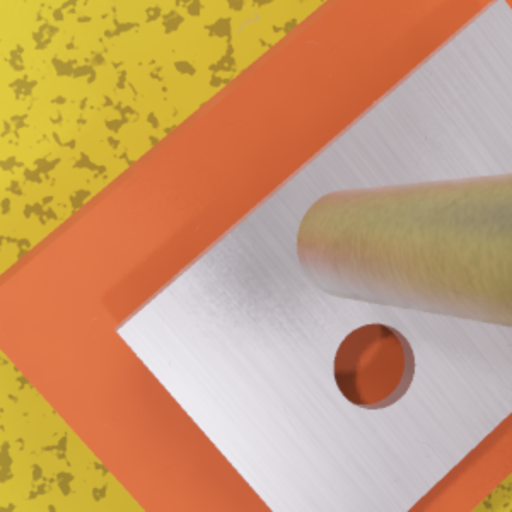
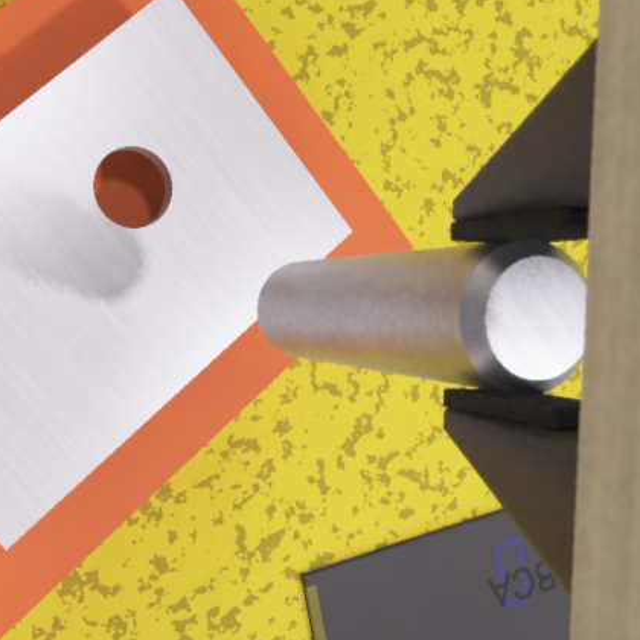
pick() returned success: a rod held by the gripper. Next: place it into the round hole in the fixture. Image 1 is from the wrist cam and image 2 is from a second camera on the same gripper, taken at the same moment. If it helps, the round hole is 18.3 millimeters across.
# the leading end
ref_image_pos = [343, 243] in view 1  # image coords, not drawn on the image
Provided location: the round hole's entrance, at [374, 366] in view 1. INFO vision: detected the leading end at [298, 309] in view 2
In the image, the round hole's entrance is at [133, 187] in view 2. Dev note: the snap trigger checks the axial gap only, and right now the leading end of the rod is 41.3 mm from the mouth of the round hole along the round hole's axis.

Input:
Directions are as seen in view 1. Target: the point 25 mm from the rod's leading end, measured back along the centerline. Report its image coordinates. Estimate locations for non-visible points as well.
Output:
[407, 245]
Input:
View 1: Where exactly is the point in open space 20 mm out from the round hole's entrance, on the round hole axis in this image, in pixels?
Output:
[411, 380]
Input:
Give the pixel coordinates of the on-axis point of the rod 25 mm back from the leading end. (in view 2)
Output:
[356, 311]
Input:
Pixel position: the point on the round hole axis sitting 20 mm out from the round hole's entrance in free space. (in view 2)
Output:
[158, 176]
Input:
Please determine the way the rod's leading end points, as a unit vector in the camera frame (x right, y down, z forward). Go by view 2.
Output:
[-0.26, -0.03, 0.96]
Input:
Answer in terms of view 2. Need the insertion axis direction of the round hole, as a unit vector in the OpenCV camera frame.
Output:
[-0.31, -0.03, 0.95]
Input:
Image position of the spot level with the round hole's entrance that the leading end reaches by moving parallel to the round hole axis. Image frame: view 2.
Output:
[221, 307]
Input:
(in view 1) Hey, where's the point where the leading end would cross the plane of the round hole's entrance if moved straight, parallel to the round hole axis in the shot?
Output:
[278, 240]
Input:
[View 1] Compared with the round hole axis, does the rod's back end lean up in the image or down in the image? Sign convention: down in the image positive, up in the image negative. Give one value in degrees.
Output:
-1
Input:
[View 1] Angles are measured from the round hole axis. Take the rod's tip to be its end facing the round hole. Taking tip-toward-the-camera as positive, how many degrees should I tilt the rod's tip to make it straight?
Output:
-3 degrees
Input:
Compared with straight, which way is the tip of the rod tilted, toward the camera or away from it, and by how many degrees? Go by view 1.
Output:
Toward the camera, 3°
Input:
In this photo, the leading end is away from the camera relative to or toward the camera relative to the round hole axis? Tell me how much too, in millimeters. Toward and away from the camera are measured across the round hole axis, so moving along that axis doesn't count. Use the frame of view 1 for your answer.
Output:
26.6 mm toward
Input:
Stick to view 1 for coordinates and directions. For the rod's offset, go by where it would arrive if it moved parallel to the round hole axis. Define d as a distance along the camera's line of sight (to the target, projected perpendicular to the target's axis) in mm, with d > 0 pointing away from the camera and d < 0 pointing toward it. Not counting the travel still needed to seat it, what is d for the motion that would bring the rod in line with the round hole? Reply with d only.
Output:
26.6
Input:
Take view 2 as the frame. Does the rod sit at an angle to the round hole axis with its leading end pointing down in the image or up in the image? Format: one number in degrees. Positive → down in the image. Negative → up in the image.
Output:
0
